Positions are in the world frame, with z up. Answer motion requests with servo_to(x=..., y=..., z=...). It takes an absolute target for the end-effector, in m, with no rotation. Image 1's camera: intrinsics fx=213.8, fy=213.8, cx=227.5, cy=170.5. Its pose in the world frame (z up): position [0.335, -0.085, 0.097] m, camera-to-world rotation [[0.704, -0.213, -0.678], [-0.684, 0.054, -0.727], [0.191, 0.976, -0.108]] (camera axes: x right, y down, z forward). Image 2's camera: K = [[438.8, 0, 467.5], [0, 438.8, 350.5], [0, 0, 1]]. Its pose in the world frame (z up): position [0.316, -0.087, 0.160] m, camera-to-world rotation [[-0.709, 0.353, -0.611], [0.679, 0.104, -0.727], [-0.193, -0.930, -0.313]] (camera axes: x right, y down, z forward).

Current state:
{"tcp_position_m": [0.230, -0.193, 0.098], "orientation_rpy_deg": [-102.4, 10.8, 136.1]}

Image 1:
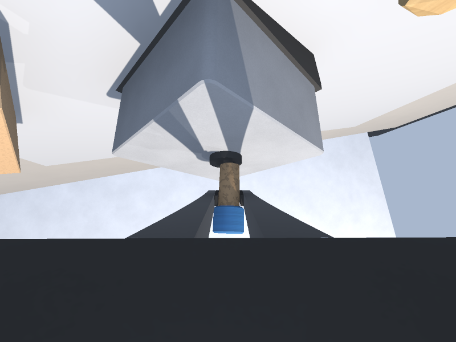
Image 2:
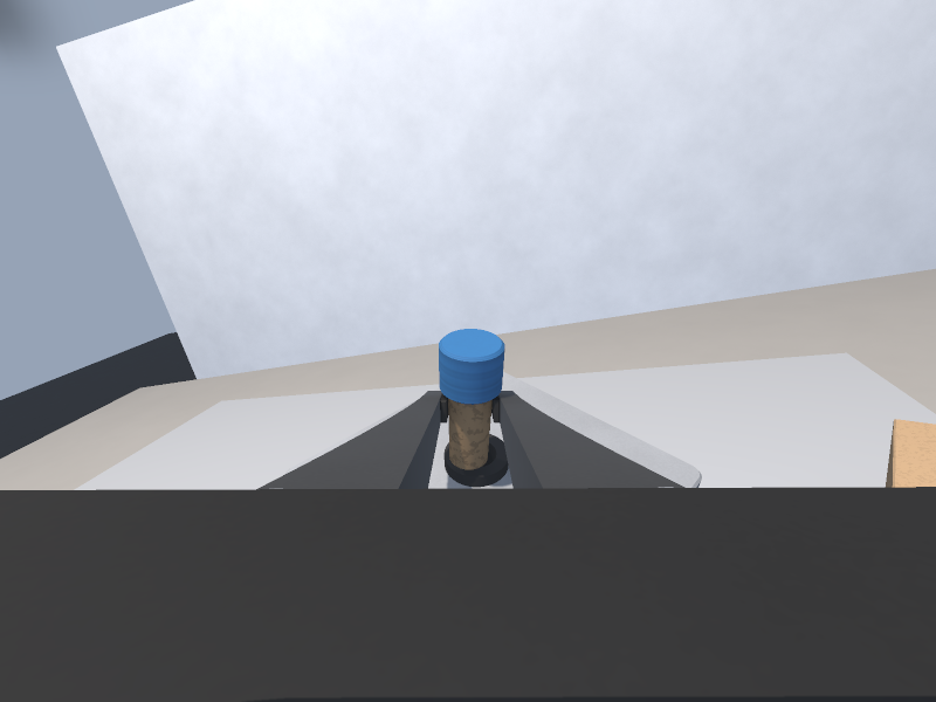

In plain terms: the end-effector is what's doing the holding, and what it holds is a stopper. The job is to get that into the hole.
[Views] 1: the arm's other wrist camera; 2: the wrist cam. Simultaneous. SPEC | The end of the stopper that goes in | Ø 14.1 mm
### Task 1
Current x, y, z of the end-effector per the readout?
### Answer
[0.230, -0.193, 0.098]
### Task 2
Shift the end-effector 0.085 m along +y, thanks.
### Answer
servo_to(x=0.230, y=-0.108, z=0.098)
